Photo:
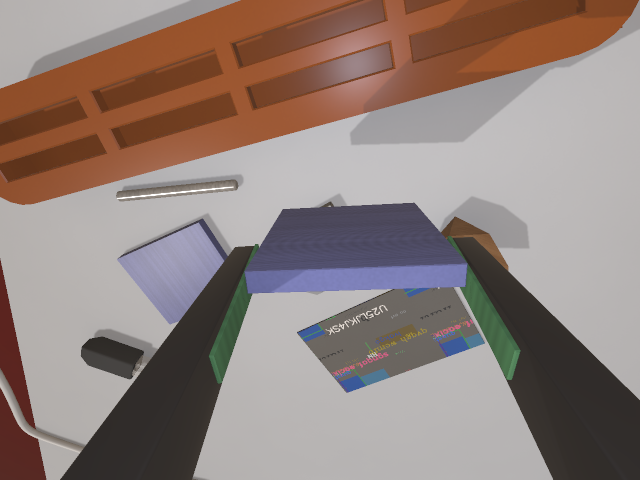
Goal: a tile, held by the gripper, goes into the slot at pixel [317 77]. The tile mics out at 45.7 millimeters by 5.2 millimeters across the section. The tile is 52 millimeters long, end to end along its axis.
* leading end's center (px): [348, 213]
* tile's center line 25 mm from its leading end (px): [350, 236]
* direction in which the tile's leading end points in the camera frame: [0.05, -0.34, 0.94]
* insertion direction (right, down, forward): [0.09, -0.45, 0.89]
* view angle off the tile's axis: 15°
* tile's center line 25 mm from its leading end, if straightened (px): [346, 246]
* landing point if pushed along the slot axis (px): [348, 203]
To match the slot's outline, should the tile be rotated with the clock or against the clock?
against
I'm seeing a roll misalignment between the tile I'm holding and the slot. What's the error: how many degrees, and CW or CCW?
11° CW
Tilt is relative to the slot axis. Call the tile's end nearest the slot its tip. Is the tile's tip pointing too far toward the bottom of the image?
Yes
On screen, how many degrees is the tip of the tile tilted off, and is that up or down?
7°, down
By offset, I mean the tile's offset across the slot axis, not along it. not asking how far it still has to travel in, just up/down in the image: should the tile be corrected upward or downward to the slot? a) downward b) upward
b
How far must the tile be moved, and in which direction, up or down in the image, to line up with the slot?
42.7 mm up
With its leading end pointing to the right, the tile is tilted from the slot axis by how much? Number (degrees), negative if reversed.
-2
